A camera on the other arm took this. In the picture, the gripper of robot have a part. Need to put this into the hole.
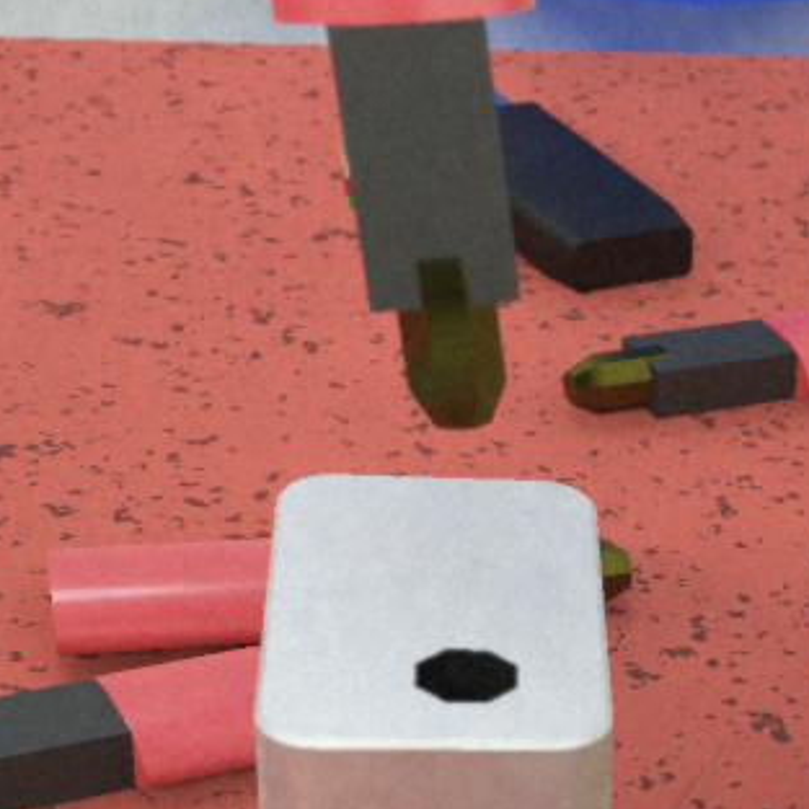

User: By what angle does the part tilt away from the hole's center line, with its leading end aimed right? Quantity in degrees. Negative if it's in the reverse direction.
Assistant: 7
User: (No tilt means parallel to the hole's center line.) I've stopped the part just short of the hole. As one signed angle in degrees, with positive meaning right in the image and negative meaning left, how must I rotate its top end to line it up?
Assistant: 7°
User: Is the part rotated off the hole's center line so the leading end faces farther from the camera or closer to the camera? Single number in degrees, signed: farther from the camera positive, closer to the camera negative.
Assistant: -10
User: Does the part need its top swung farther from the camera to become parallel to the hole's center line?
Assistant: no
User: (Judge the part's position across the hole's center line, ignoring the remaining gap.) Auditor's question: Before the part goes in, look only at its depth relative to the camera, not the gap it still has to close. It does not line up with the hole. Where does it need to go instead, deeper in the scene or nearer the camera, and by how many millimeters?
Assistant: Deeper in the scene, 4 mm
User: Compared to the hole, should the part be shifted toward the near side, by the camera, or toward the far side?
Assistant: Toward the far side, 4 mm.
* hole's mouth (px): [466, 675]
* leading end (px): [463, 421]
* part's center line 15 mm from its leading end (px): [430, 185]
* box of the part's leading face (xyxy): [434, 413, 491, 430]
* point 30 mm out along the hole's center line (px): [463, 273]
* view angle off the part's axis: 73°
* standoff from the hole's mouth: 22 mm
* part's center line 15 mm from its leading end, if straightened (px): [461, 198]
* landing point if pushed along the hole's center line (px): [465, 709]
